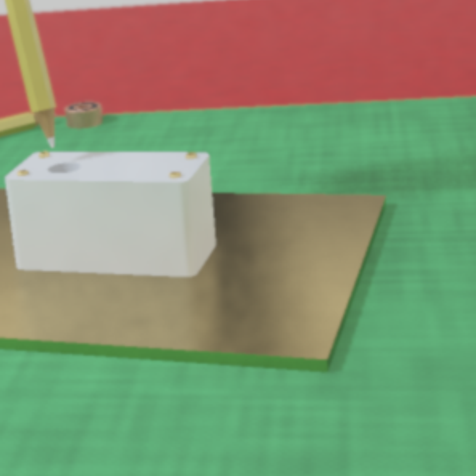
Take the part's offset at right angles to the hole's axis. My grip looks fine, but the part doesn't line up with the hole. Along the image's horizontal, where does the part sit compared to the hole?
To the left of it.
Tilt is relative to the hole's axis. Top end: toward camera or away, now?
away
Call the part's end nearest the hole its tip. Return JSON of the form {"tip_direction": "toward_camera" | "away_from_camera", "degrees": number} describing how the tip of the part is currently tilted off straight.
{"tip_direction": "toward_camera", "degrees": 15}
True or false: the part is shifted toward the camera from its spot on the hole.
False
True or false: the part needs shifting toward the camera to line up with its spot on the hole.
True
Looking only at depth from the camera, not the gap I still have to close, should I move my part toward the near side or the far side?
Toward the near side.
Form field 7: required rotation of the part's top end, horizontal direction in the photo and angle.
Right, 7°
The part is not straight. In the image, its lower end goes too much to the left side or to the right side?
right
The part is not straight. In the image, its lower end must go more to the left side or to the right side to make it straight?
left
